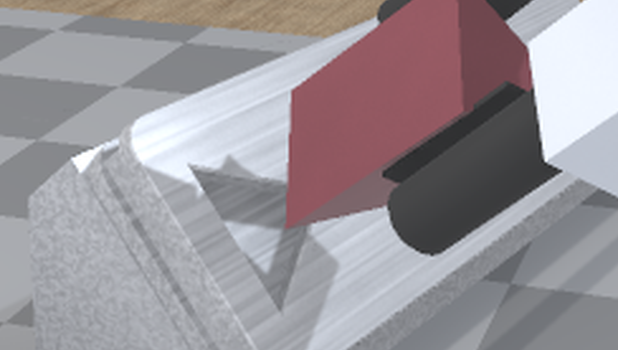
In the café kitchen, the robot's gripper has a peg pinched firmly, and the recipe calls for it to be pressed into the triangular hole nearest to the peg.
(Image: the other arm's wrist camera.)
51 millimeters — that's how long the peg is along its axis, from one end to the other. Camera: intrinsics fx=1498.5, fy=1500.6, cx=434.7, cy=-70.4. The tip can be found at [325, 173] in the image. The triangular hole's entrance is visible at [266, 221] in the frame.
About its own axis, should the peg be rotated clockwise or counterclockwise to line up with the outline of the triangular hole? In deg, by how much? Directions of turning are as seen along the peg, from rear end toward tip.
42 degrees counterclockwise

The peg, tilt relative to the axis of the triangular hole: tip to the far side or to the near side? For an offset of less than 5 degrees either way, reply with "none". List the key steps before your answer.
Tip at [325, 173]
50 mm back along its center line: [493, 59]
If it were straight, that would be at [490, 47]
The difference has a component of 4.5 px to the near side
At about 2.92 px/mm, that's 4.5 / 2.92 = 1.5 mm
Its rear end leans asin(1.5 / 50) = 2° that way, so its tip points to the far side
Final answer: none

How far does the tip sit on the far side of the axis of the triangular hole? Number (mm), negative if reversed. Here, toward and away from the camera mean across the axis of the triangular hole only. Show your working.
Tip at [325, 173], triangular hole at [266, 221]
Gap along the axis ≈ 14.9 mm
Pushed straight in, it lands at [281, 207]
Its miss has a component of 20.6 px to the far side
Scale that way ≈ 3.37 px/mm
Offset = 20.6 / 3.37 = 6.1 mm
Final answer: 6.1

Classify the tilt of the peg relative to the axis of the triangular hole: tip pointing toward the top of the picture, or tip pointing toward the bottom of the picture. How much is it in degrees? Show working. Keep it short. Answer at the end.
Tip at [325, 173]
50 mm back along its center line: [493, 59]
If it were straight, that would be at [490, 47]
The difference has a component of 11.1 px toward the bottom of the picture
At about 5.44 px/mm, that's 11.1 / 5.44 = 2.0 mm
Its rear end leans asin(2.0 / 50) = 2° that way, so its tip points toward the top of the picture
Final answer: 2 degrees up

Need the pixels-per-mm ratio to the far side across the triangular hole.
3.4

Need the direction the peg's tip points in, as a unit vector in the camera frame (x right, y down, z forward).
[-0.66, 0.51, 0.55]
